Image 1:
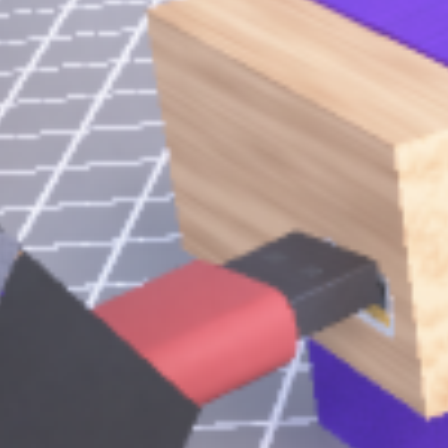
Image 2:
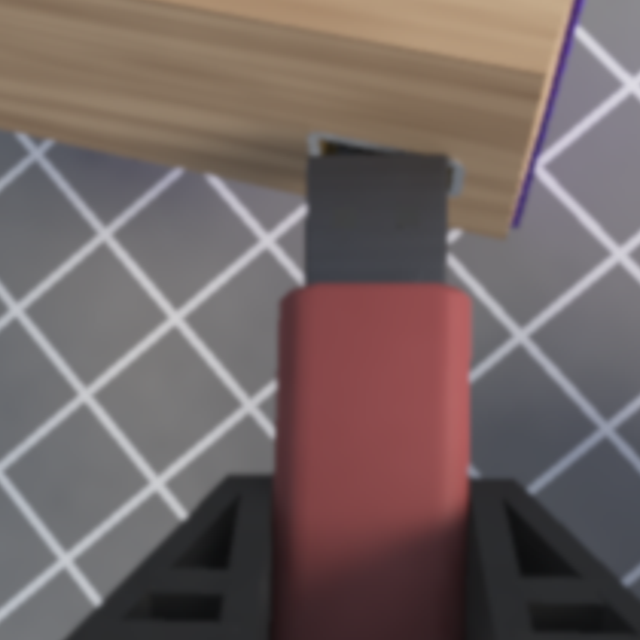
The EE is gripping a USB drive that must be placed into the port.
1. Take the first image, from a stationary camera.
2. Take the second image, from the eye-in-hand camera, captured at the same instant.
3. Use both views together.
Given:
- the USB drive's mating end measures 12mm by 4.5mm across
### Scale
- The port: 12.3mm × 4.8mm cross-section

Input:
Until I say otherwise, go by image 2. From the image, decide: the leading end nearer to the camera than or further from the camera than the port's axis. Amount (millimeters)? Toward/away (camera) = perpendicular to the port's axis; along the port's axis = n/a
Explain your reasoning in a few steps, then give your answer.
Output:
Image 2: leading end at [376, 165], port at [385, 164]
Image 1: leading end at [339, 264], port at [359, 287]
Let g be the gap along the axis, d the offset away from image 2's camera, and s the offset to the right in image 2
s ≈ -0.7 mm
In image 2 it looks 0.3 mm out along the axis: 0.9 g + 0.44 d = 0.3
In image 1 it looks -2.7 mm across the axis (down is positive): 0.84 d + 0.54 s = -2.7
Solving: g = 1.7 mm, d = -2.8 mm
=> 2.8 mm nearer

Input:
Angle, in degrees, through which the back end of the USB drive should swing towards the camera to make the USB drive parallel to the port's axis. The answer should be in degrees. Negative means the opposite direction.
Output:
-2

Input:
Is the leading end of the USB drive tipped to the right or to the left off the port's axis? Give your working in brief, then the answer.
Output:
Leading end at [376, 165]
30 mm back along its center line: [369, 506]
If it were straight, that would be at [278, 493]
The difference has a component of 90.2 px to the right
At about 11.74 px/mm, that's 90.2 / 11.74 = 7.7 mm
Its back end leans asin(7.7 / 30) = 15° that way, so its leading end points to the left
=> Left

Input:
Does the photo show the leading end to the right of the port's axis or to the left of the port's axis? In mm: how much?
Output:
0.7 mm left
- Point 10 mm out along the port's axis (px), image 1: [266, 316]
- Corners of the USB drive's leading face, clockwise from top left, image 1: [296, 228], [378, 259], [382, 302], [301, 269]
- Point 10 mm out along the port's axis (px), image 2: [354, 269]
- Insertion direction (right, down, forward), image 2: [0.29, -0.96, 0.05]
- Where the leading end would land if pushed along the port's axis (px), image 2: [381, 148]
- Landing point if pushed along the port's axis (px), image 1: [354, 259]
